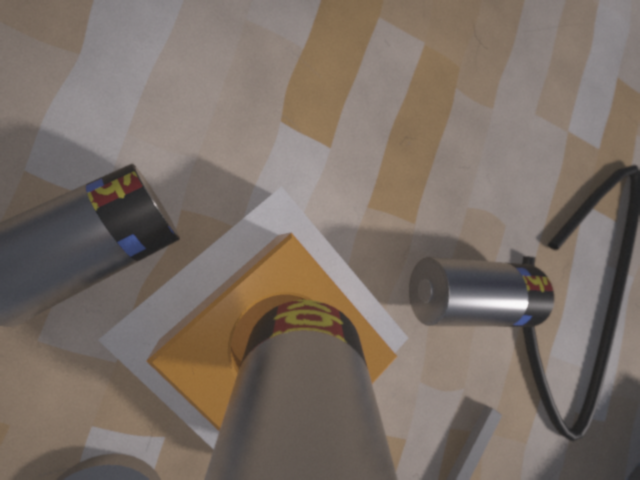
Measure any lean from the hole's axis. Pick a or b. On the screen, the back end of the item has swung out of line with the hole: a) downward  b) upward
a

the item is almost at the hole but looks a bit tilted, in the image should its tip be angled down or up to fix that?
its tip should be angled down.

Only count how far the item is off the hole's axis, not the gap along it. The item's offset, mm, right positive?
3.2 mm

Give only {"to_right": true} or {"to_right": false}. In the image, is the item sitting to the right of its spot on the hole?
{"to_right": true}

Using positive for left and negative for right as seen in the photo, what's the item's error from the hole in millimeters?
-3.2 mm

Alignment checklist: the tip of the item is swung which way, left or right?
right

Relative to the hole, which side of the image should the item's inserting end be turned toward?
Left

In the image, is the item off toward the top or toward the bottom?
Top

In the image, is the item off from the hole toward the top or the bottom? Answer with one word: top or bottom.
top
